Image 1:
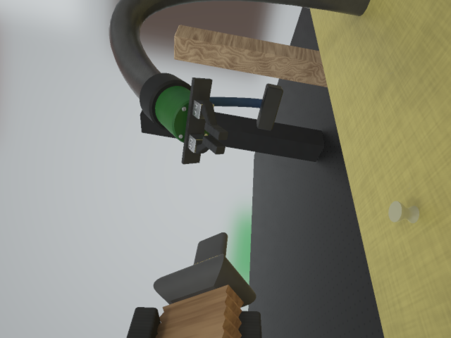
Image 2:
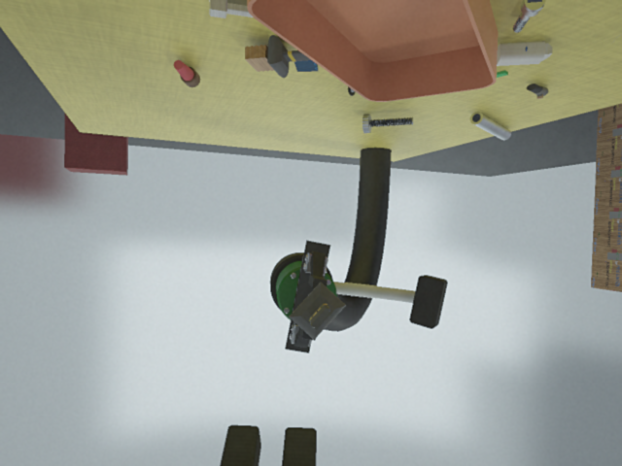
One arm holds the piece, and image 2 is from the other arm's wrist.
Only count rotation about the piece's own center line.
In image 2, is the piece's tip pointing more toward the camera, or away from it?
toward

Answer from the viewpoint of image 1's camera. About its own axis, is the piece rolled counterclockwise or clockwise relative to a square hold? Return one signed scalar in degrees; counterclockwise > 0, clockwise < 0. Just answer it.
32
